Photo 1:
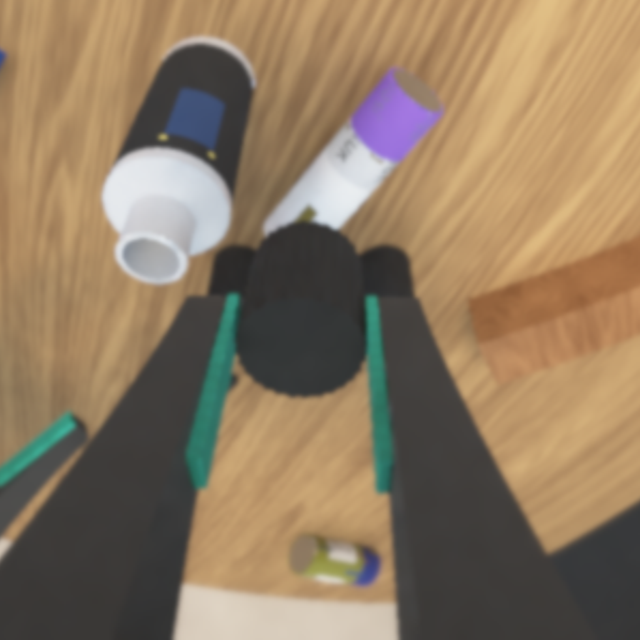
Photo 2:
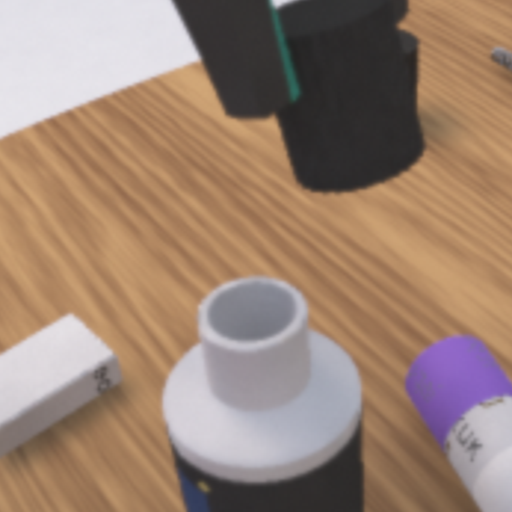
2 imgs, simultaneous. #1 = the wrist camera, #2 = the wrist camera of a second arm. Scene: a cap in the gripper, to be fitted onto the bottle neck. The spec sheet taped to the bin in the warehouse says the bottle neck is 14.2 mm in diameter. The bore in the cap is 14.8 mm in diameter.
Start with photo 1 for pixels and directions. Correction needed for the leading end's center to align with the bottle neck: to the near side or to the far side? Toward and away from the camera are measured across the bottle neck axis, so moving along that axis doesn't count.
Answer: Far side
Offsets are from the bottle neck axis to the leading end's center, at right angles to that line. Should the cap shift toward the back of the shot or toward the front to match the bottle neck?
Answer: Toward the back
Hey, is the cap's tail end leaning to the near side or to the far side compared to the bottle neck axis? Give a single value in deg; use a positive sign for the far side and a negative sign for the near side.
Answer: -15
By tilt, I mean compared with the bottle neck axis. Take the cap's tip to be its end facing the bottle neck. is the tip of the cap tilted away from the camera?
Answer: yes
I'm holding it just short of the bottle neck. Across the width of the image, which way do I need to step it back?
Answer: To the left.
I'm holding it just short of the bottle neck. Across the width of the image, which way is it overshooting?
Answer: To the right.
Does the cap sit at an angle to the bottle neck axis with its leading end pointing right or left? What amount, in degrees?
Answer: Right, 4°
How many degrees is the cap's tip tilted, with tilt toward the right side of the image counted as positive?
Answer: 4°
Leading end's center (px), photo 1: [307, 268]
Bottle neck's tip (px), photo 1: [150, 259]
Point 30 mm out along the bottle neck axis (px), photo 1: [115, 391]
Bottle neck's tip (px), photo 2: [251, 310]
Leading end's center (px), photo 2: [359, 160]
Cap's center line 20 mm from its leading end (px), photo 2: [325, 33]
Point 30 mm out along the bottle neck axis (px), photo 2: [231, 107]
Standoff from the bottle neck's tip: 4.7 mm
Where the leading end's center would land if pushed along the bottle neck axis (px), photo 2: [359, 186]
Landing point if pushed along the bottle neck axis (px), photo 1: [307, 249]
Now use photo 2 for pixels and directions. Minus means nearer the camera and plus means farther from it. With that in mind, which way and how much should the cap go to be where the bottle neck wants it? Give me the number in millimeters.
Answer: -26.2 mm
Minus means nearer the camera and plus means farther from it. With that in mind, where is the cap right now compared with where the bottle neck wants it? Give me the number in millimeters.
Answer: +26.2 mm
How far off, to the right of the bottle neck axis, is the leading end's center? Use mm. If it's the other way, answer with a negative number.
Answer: +15.6
